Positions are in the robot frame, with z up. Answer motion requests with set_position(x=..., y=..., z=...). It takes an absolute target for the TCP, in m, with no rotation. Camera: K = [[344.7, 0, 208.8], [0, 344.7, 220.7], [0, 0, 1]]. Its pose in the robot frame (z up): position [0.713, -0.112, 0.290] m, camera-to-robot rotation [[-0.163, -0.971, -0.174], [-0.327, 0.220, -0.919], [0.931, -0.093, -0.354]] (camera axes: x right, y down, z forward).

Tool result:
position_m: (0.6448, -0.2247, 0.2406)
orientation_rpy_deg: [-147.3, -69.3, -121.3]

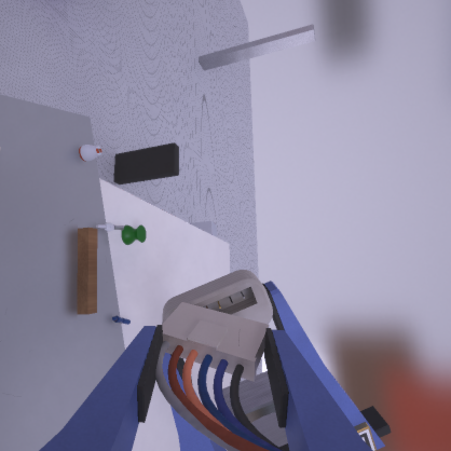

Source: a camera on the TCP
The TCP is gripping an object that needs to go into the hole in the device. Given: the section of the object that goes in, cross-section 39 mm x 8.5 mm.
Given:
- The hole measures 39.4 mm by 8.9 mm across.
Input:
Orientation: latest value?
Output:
[-147.3, -69.3, -121.3]

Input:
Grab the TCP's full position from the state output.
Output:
(0.6448, -0.2247, 0.2406)

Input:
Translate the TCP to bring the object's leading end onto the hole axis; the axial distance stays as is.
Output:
set_position(x=0.6436, y=-0.2236, z=0.2384)
